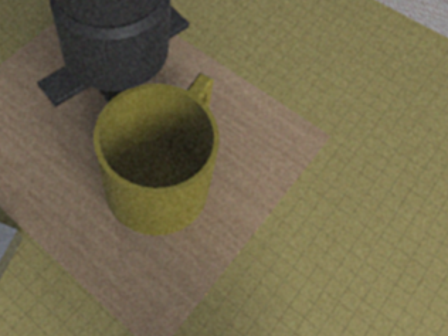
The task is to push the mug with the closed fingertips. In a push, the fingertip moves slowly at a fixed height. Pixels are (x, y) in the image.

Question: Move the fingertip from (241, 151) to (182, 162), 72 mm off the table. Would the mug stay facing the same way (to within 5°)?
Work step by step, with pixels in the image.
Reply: In the image, it goes mostly left.
The center of mass is at (160, 160). Projected to the push's height, it's at (161, 133).
The push's line passes below the center of mass.
Pushing left, below the center of mass, turns it clockwise.
Answer: No
